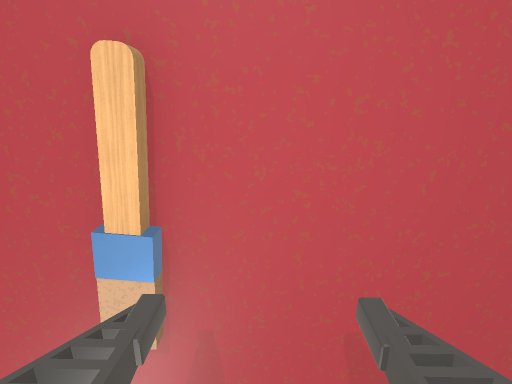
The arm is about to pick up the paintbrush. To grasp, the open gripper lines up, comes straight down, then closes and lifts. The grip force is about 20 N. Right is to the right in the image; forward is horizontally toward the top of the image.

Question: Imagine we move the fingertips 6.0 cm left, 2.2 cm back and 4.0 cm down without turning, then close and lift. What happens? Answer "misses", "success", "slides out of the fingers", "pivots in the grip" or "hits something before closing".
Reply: success

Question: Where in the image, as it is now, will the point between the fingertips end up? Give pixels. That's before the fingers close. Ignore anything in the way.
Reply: [155, 290]

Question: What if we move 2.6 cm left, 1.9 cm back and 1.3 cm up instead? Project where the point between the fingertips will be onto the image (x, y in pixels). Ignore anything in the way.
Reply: [192, 368]

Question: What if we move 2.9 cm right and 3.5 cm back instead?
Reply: [325, 374]

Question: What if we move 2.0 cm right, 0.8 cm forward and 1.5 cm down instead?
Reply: [306, 269]

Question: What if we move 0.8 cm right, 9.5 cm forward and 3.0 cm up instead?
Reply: [297, 16]
